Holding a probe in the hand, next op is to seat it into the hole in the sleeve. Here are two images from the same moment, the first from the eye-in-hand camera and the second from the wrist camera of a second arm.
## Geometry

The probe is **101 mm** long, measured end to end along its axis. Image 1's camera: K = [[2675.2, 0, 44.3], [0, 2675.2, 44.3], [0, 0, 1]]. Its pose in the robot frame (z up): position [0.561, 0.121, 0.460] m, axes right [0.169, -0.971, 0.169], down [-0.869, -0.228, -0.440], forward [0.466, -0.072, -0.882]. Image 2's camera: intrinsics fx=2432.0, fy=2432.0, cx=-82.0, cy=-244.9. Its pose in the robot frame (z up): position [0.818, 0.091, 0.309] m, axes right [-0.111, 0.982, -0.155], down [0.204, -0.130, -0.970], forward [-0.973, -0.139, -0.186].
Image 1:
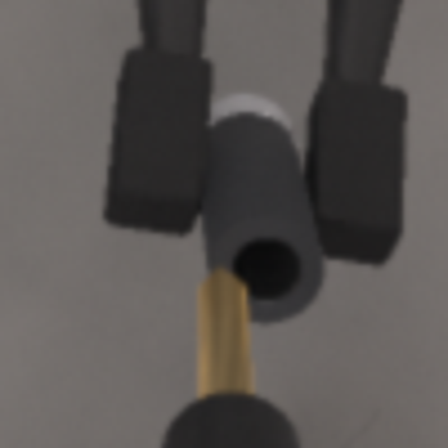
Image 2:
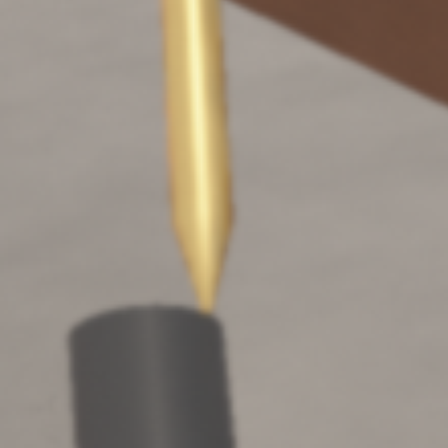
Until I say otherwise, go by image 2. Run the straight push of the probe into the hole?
No. Swing the probe's back end 2.6° left and 2.2° to the far side, pivoting on its tip. Shift the probe 4.4 mm left. Then slide it straight in.
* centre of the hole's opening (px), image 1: (266, 270)
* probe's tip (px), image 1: (220, 269)
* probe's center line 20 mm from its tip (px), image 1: (225, 354)
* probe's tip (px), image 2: (207, 313)
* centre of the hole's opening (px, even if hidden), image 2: (145, 334)
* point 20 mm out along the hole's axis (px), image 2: (123, 75)
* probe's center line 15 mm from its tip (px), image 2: (196, 113)
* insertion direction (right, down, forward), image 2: [0.03, 0.82, -0.57]
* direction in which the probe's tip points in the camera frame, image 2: [-0.01, 0.84, -0.54]
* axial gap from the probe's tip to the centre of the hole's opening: 1.2 mm
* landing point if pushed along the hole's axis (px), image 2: (209, 330)
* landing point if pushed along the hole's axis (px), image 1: (219, 264)
